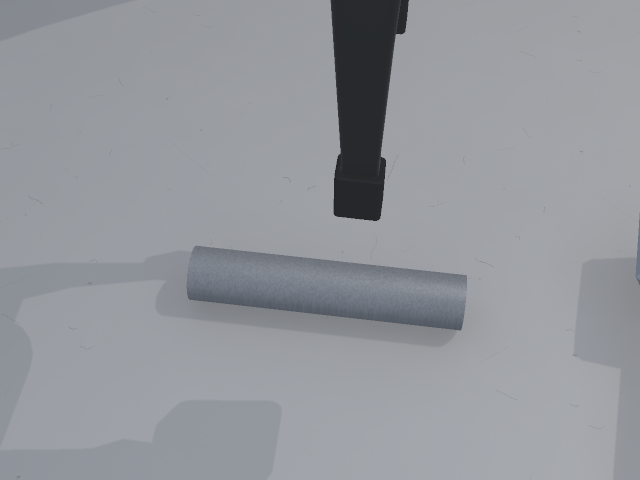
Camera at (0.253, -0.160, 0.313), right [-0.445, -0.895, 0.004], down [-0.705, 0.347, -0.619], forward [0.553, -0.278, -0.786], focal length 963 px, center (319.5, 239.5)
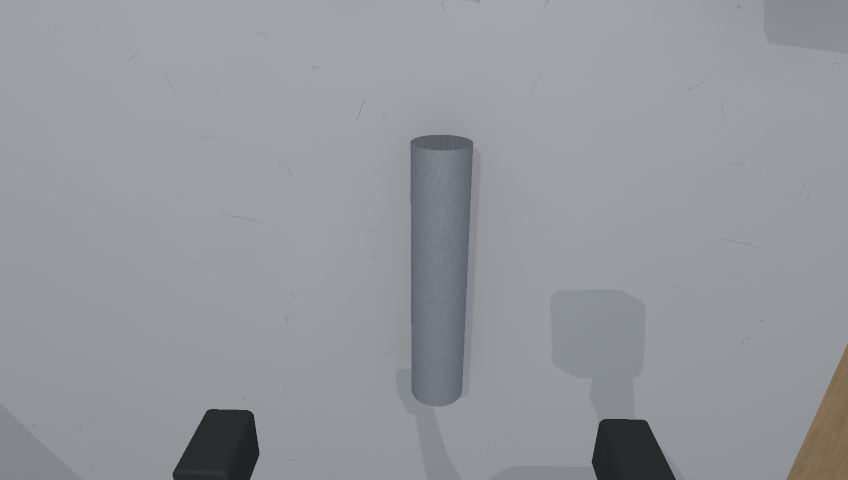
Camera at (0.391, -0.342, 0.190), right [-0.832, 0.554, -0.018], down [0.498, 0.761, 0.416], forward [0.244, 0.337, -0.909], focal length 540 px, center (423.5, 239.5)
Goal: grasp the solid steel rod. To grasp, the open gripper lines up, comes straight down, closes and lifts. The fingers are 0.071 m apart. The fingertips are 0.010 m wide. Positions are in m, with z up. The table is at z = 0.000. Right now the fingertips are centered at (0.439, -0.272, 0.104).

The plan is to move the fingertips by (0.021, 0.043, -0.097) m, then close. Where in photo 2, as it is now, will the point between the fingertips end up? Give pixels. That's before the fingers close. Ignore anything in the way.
(443, 347)

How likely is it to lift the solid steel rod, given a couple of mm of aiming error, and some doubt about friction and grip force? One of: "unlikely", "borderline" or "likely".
likely

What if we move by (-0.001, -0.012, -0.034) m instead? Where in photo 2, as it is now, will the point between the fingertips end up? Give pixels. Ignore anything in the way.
(405, 310)

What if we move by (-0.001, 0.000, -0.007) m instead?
(428, 411)
